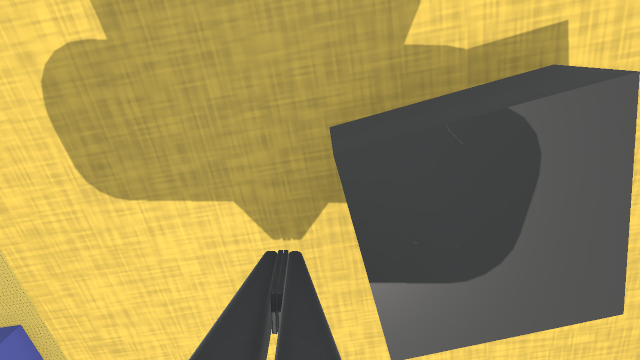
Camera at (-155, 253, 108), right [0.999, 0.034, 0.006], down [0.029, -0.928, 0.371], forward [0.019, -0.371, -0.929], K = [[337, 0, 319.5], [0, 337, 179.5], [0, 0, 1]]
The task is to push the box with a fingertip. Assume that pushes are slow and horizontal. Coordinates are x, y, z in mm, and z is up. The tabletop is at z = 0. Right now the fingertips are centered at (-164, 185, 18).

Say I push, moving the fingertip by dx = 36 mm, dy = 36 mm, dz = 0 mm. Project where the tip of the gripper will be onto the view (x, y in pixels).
(408, 165)

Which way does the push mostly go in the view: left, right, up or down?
right

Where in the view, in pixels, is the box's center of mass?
(470, 217)

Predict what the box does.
It slides, and turns clockwise by about 30° (seen from above).
